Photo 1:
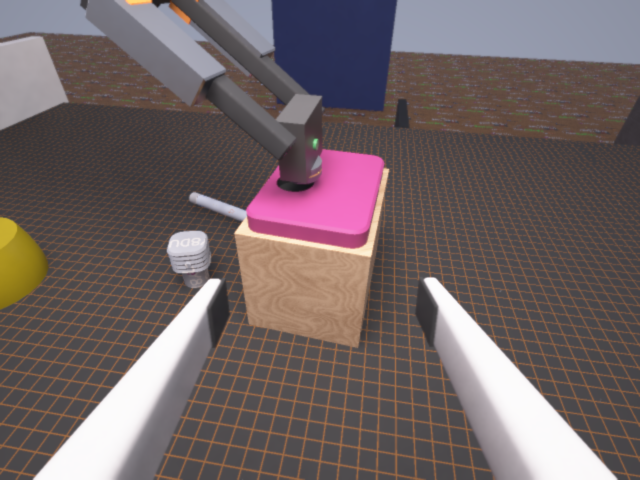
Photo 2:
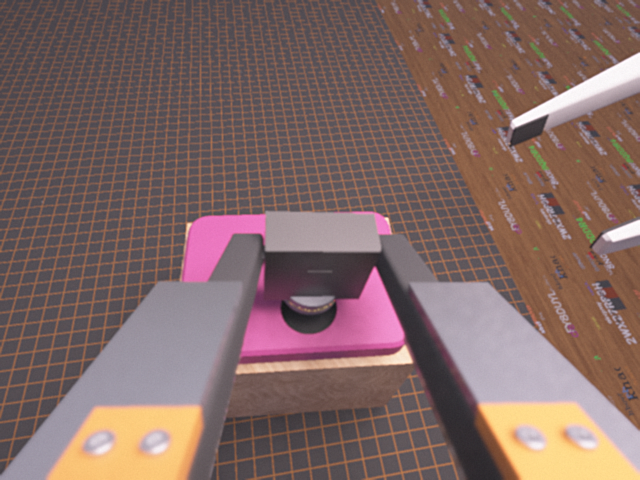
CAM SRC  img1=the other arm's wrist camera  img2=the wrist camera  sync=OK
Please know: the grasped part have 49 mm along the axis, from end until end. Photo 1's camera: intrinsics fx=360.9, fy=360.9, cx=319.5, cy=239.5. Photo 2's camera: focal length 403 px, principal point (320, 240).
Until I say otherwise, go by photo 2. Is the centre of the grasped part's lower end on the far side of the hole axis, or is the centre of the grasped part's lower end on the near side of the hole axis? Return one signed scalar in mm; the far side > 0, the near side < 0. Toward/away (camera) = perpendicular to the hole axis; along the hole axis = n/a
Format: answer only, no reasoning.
+5.9
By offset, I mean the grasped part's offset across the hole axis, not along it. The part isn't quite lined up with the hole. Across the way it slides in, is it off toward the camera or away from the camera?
away
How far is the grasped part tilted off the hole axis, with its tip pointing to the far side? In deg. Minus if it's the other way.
0.0
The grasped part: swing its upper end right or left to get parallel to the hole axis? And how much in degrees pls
Left, 4.6 degrees
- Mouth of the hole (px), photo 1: (295, 182)
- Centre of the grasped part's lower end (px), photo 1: (302, 173)
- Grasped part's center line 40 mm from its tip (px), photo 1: (300, 121)
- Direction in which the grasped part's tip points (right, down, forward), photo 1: [0.01, 0.74, 0.67]
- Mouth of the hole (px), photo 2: (308, 307)
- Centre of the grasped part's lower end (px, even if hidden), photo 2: (309, 289)
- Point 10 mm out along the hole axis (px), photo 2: (309, 298)
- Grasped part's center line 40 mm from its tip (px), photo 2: (320, 243)
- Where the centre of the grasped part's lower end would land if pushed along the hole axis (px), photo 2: (308, 296)
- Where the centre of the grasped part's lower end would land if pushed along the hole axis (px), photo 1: (302, 183)
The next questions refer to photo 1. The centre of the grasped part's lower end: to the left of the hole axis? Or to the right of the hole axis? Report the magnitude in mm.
Right, 5.6 mm
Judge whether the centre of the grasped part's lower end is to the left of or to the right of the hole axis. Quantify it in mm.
Right, 5.6 mm
